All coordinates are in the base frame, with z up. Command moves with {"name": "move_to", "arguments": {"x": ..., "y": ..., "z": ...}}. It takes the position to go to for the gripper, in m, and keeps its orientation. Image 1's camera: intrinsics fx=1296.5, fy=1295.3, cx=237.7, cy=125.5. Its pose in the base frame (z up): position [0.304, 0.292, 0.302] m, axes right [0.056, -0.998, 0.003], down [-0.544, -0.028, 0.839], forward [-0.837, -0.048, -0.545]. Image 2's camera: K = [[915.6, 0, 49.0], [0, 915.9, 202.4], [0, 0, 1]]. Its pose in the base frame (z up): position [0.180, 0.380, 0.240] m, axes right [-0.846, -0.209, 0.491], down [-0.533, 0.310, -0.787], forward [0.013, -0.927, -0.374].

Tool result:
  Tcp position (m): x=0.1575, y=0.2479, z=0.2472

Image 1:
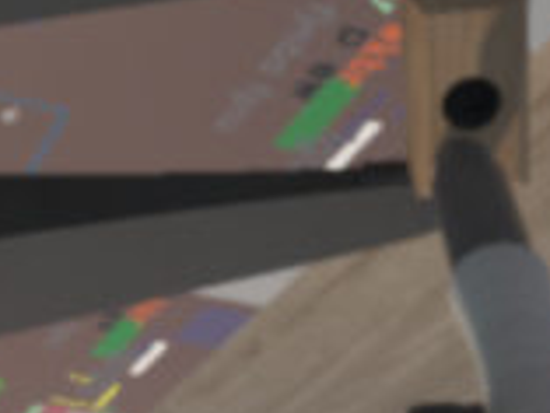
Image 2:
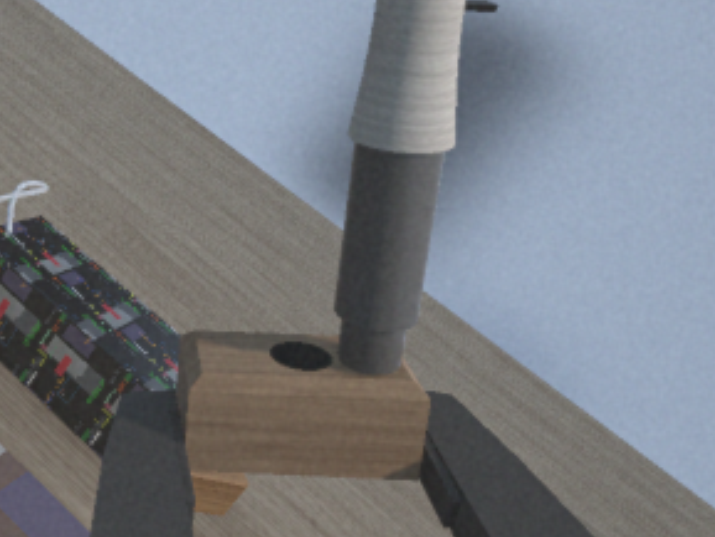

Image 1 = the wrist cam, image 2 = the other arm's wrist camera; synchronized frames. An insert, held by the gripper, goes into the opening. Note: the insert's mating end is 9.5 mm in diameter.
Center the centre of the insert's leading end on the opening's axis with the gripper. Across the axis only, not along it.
{"name": "move_to", "arguments": {"x": 0.1662, "y": 0.2475, "z": 0.2422}}
